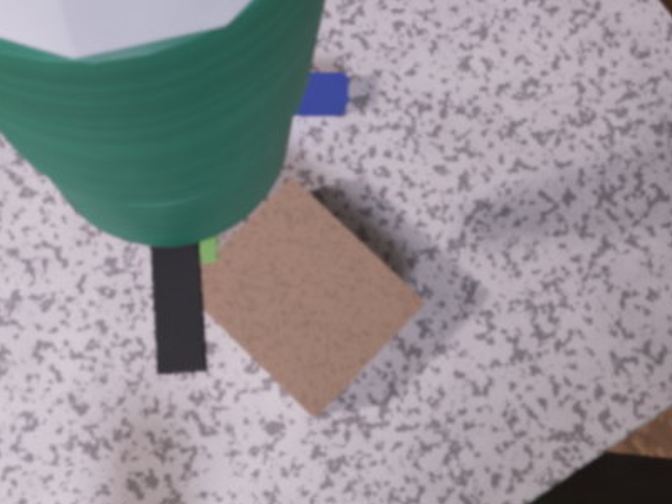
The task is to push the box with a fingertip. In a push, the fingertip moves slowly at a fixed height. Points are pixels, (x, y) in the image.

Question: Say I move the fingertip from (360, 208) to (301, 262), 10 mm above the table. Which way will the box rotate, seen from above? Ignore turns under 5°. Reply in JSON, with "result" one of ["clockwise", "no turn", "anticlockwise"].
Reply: {"result": "anticlockwise"}
